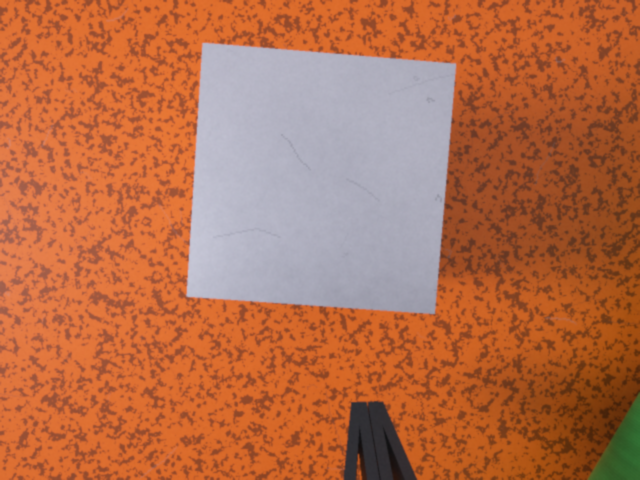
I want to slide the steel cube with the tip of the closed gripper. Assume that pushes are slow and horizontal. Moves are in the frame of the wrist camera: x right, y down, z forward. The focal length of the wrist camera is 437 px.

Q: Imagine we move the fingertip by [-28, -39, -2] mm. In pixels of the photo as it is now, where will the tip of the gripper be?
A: [221, 214]

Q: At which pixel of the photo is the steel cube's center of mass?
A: [318, 190]

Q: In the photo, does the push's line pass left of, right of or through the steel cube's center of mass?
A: Left of it

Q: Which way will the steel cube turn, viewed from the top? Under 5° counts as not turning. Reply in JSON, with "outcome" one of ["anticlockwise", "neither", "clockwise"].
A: {"outcome": "clockwise"}

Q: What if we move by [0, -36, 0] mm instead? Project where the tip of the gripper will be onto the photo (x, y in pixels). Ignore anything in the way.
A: [366, 228]

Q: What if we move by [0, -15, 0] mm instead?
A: [366, 335]

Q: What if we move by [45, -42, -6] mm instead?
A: [617, 197]

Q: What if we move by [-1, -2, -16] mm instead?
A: [370, 444]
